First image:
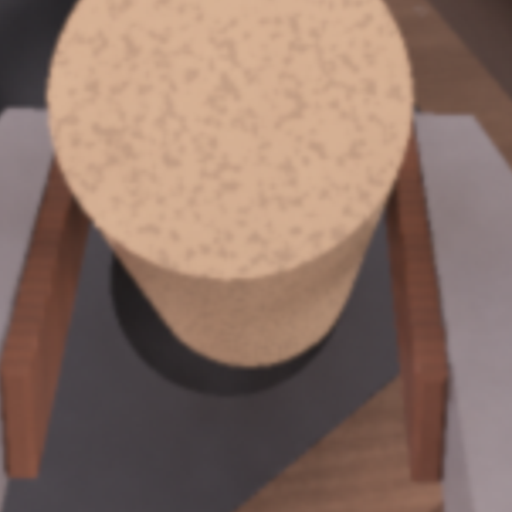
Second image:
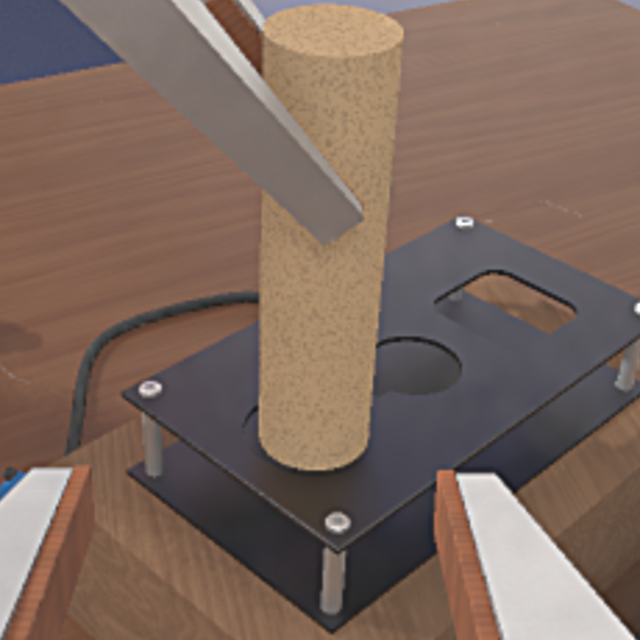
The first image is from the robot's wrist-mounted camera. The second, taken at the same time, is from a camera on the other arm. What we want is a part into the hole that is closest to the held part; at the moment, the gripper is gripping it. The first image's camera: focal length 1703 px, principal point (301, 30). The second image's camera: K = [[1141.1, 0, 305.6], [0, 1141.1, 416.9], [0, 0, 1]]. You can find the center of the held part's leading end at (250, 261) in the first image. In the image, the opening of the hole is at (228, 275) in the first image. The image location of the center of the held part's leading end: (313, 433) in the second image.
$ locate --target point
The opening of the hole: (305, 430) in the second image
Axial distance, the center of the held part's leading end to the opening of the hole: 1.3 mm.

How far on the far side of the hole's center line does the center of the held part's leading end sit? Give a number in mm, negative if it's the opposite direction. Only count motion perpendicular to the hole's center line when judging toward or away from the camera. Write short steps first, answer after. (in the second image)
Tip at (313, 433), hole at (305, 430)
Gap along the axis ≈ 1.3 mm
Pushed straight in, it lands at (313, 437)
Its miss has a component of 6.8 px toward the camera
Scale that way ≈ 2.54 px/mm
Offset = 6.8 / 2.54 = 2.7 mm
=> -2.7
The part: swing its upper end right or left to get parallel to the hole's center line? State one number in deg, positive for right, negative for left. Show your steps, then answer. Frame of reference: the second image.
Tip at (313, 433)
50 mm back along its center line: (321, 262)
If it were straight, that would be at (322, 262)
The difference has a component of 0.9 px left
At about 4.48 px/mm, that's 0.9 / 4.48 = 0.2 mm
Its upper end leans asin(0.2 / 50) = 0° that way
=> 0
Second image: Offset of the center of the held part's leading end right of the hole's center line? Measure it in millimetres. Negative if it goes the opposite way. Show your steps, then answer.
Tip at (313, 433), hole at (305, 430)
Gap along the axis ≈ 1.3 mm
Pushed straight in, it lands at (313, 437)
Its miss has a component of 8.4 px right
Scale that way ≈ 3.96 px/mm
Offset = 8.4 / 3.96 = 2.1 mm
=> 2.1
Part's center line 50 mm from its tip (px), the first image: (243, 203)
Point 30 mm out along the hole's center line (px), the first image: (220, 245)
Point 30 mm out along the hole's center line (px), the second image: (309, 333)
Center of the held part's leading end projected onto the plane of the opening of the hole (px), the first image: (250, 262)
